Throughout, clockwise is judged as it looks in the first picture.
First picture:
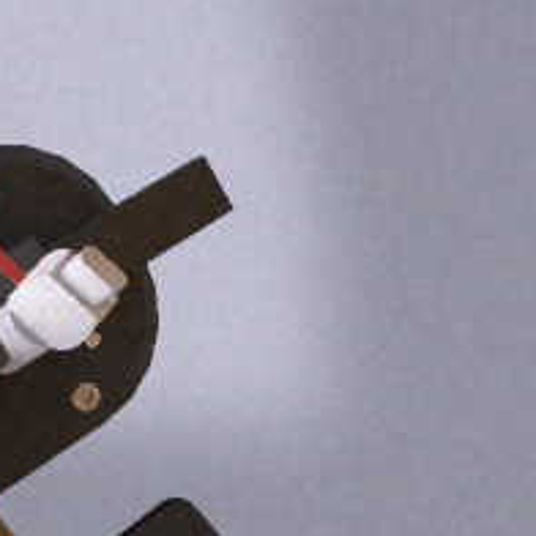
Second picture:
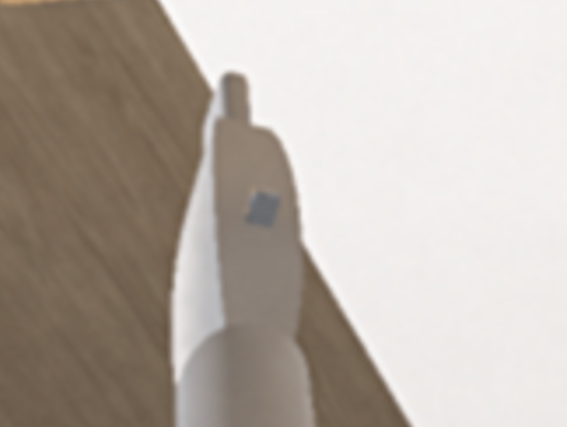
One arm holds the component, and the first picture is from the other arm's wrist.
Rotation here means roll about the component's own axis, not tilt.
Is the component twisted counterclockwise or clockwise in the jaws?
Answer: counterclockwise
